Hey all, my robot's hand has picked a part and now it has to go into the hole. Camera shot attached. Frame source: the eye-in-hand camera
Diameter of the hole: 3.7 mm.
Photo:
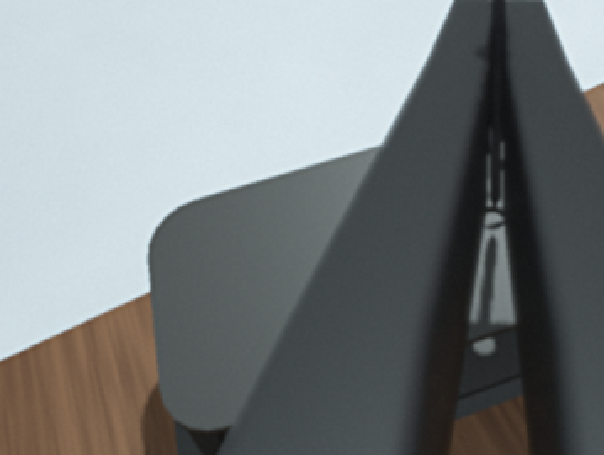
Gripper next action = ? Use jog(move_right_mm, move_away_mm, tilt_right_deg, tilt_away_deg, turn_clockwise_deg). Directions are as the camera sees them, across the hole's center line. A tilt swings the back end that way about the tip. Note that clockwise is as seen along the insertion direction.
jog(-0.3, 0.4, 0, 0, 0)
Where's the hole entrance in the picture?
(492, 217)
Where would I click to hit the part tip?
(494, 207)
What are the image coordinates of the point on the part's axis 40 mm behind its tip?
(498, 35)
